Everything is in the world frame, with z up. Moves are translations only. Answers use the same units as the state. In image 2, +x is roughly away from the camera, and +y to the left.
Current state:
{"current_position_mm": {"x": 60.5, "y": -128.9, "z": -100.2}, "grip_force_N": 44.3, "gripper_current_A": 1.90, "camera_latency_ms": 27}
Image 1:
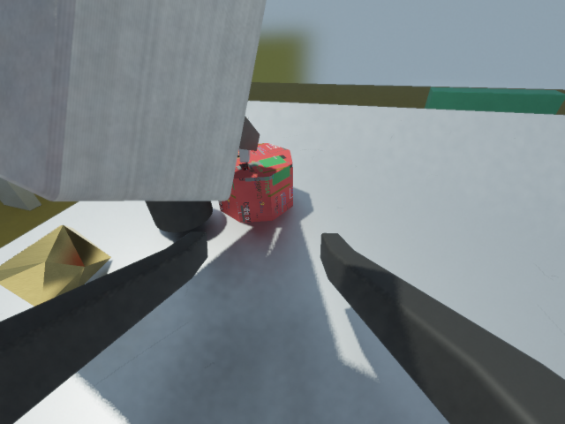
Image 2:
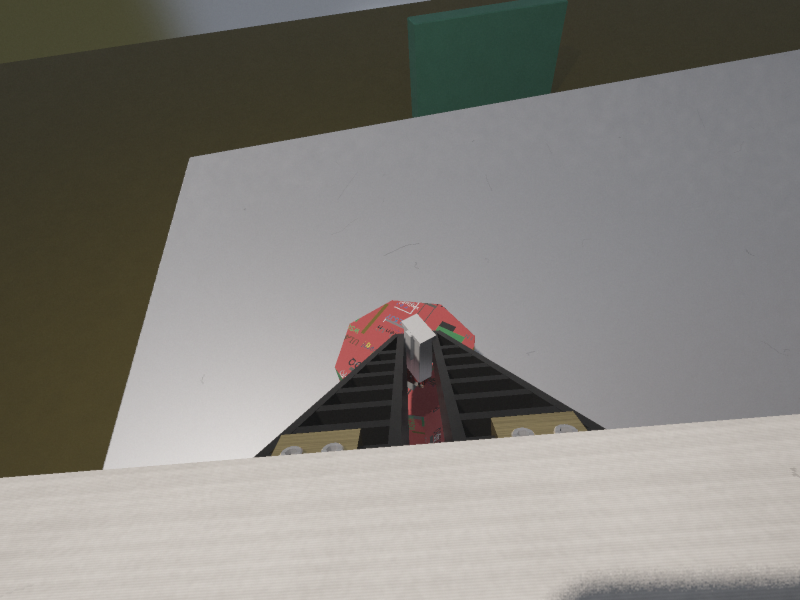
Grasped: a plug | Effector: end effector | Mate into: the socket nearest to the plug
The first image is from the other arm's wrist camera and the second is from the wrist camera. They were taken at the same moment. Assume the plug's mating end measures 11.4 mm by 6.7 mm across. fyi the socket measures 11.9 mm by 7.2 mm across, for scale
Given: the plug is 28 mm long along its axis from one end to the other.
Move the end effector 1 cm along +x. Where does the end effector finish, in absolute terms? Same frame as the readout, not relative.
{"x": 70.5, "y": -128.9, "z": -100.2}
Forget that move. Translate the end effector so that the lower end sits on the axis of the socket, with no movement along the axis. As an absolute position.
{"x": 61.5, "y": -127.1, "z": -100.2}
